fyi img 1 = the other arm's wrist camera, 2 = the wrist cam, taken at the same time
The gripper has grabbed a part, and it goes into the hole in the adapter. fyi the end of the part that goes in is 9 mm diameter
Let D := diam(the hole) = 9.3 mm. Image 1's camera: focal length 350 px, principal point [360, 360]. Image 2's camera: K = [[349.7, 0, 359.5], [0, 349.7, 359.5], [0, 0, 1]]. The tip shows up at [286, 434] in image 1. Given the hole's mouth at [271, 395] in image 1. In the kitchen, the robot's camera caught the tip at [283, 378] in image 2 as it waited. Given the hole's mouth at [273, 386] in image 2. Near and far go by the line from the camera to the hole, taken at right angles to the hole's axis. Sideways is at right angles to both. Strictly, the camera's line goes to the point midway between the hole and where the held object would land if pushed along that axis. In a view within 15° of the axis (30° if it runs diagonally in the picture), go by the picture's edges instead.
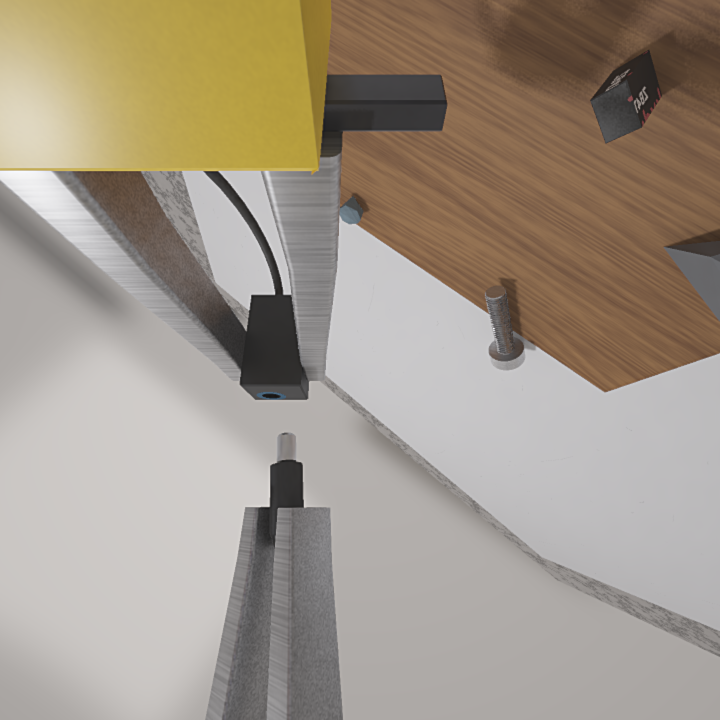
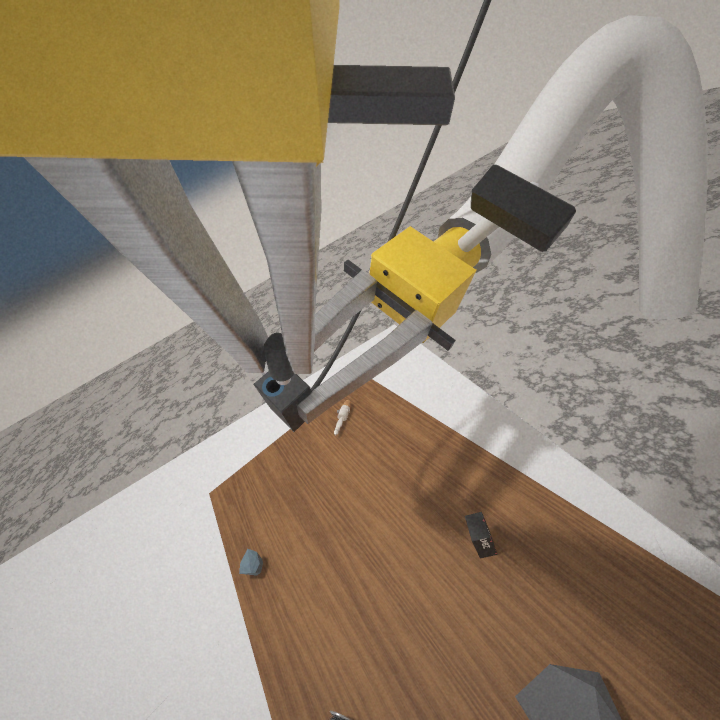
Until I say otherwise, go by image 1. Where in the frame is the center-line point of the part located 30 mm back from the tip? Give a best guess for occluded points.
[286, 502]
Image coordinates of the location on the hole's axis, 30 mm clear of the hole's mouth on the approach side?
[265, 457]
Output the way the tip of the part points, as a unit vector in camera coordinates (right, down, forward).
[-0.10, -0.89, 0.44]
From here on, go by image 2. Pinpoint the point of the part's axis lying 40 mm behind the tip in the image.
[278, 348]
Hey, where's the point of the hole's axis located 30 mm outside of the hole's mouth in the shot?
[262, 366]
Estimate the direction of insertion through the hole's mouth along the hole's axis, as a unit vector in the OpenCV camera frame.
[-0.01, 0.44, 0.90]
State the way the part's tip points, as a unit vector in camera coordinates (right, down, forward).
[-0.13, 0.42, 0.90]
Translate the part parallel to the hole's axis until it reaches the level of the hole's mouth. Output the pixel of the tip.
[289, 390]
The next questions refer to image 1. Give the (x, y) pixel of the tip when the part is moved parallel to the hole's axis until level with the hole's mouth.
[289, 393]
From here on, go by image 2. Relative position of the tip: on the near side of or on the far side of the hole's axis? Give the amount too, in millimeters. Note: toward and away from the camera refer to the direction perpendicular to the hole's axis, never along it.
near side, 8.4 mm
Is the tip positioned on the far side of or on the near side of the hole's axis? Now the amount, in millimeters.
near side, 8.4 mm
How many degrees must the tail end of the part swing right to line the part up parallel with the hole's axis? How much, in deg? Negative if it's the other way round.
-6
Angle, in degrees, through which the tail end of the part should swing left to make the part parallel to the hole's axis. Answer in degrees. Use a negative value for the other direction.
6
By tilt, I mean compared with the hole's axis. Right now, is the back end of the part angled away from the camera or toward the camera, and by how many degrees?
Toward the camera, 4 degrees
